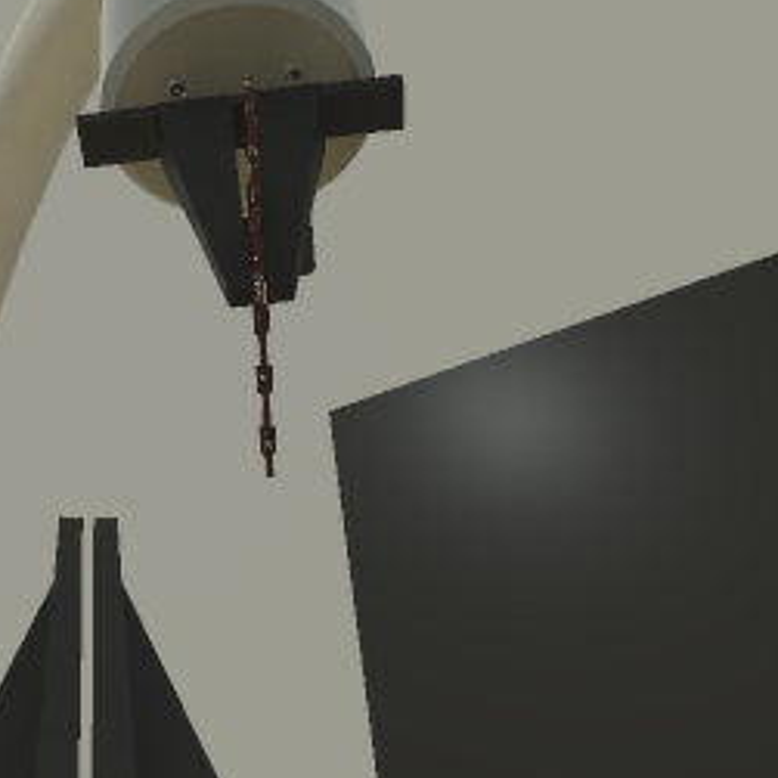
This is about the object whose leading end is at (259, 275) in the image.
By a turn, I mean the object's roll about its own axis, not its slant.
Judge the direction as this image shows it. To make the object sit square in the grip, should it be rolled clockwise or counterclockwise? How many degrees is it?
3° counterclockwise
